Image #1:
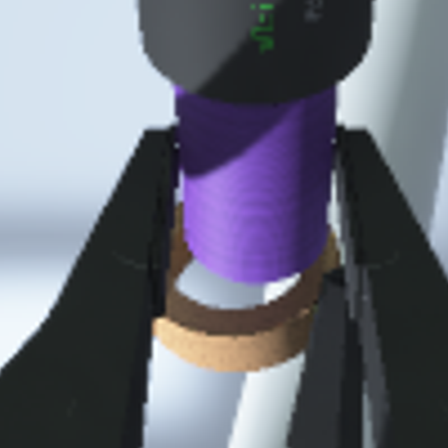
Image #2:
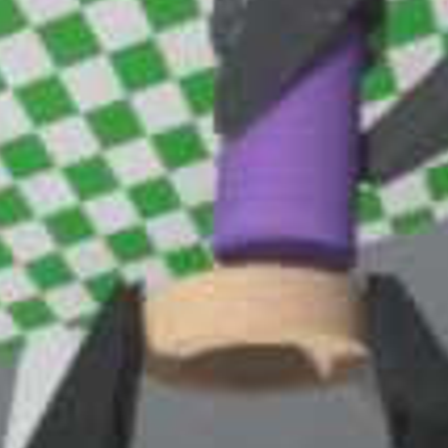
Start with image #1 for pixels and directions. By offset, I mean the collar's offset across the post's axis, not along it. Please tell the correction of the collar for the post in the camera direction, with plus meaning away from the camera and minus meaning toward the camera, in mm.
-2 mm
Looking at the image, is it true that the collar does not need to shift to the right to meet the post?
No
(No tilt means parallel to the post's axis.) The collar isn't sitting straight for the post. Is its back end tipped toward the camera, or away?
Toward
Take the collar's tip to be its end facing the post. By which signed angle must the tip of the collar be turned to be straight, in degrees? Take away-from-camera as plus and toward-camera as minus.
-4°
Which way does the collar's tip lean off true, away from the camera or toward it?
Away
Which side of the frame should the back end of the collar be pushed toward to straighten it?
Left
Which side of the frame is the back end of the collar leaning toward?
Right
